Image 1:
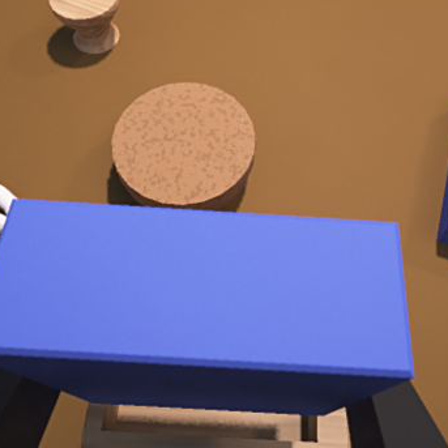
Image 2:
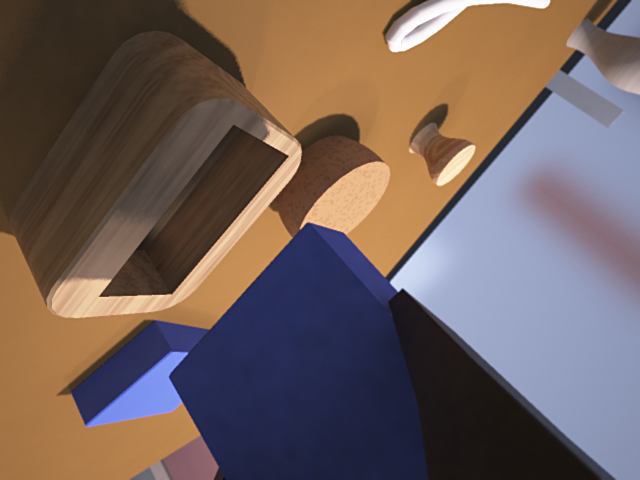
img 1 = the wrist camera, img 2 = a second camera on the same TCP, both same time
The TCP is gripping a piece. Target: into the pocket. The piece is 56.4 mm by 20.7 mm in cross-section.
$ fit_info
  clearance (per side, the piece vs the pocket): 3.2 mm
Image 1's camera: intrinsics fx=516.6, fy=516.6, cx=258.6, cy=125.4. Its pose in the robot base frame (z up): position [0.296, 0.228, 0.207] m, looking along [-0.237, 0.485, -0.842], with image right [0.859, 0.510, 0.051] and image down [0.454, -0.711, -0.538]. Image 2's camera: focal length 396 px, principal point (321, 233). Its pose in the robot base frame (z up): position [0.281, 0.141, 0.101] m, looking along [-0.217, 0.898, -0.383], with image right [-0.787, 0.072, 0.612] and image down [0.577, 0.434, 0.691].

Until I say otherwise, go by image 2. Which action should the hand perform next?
It's lined up and straight, so push it straight in.
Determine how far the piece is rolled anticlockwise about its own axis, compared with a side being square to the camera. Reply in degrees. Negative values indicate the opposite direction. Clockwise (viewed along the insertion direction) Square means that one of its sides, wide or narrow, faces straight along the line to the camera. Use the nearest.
29
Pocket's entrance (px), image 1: (214, 384)
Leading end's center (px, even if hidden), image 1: (212, 364)
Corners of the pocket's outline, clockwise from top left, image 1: (118, 331), (316, 342), (317, 442), (100, 430)
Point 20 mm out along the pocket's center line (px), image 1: (212, 376)
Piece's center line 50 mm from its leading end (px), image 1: (205, 321)
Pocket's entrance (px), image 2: (197, 223)
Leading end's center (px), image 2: (256, 300)
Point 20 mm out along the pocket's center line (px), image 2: (233, 273)
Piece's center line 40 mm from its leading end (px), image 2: (352, 431)
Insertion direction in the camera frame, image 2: [-0.61, -0.69, 0.38]
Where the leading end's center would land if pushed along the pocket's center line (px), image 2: (201, 224)
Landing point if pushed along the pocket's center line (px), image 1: (214, 379)
